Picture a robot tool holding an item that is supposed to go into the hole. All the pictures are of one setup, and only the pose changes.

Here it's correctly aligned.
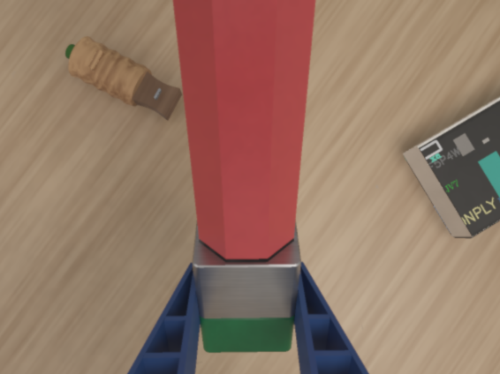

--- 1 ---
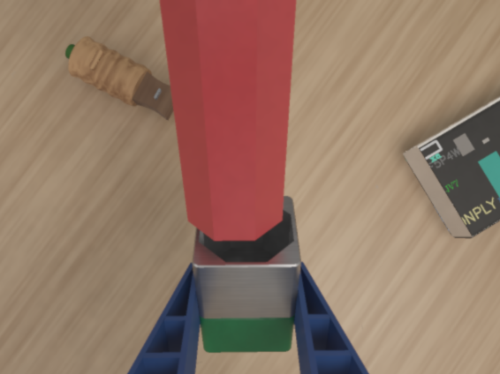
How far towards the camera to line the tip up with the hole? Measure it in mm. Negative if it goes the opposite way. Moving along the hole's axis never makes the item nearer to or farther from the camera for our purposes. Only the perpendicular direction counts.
+4.2
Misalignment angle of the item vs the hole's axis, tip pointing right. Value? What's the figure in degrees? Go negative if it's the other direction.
0
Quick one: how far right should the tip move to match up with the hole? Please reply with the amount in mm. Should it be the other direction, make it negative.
+3.3
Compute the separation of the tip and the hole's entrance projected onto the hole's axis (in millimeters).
3.4 mm

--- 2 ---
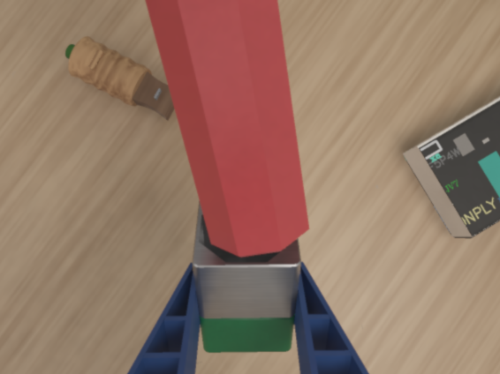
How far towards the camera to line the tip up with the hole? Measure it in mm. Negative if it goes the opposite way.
-4.7
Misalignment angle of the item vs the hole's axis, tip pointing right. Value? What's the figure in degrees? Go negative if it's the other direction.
+11
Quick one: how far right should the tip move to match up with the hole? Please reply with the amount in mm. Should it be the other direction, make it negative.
-4.2
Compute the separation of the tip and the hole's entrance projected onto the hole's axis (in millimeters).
3.9 mm

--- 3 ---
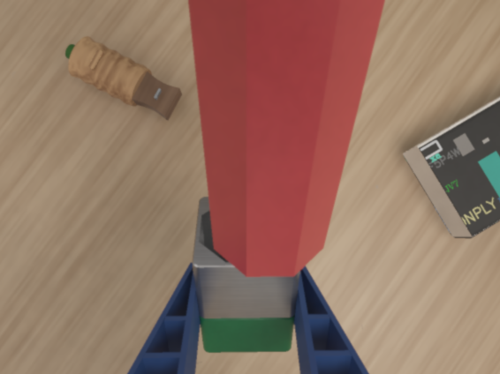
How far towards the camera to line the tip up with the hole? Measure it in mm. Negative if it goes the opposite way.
-14.2
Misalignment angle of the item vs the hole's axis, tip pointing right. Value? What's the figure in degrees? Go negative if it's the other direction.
-1
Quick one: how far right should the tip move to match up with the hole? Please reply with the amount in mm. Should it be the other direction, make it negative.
-6.2
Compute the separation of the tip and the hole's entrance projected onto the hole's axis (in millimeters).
11.9 mm

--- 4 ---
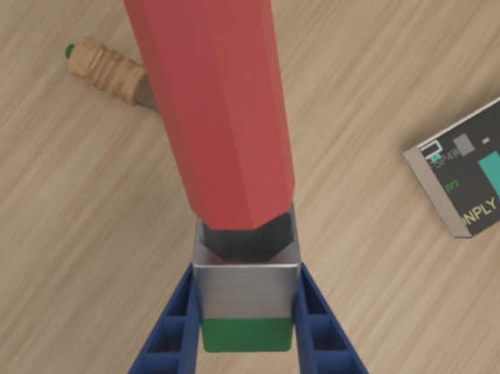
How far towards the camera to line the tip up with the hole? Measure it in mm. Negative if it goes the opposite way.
-2.4
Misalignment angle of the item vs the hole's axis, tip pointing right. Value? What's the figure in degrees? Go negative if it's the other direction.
+10
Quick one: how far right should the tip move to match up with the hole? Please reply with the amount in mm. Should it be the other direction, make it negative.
+0.5
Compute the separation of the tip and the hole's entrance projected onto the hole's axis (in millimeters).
13.4 mm

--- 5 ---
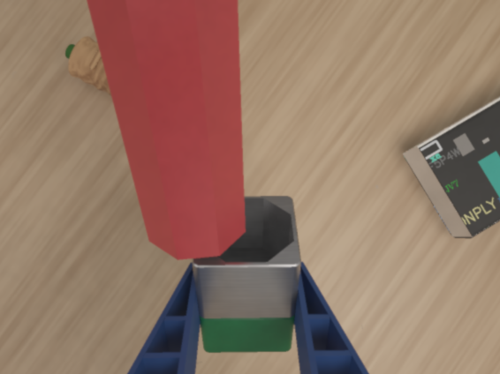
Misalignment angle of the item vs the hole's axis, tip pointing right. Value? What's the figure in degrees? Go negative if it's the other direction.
+1
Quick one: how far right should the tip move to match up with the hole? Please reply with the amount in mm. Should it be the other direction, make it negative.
+15.0
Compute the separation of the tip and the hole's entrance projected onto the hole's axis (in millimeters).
2.0 mm

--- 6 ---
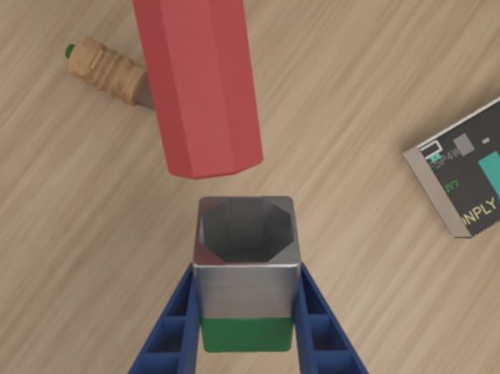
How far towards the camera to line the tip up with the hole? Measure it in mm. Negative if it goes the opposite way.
+12.3
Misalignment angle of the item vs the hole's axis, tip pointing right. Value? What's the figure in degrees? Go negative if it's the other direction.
+7
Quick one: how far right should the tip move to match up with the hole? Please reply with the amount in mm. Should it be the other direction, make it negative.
+8.1
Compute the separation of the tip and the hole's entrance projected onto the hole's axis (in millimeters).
15.3 mm
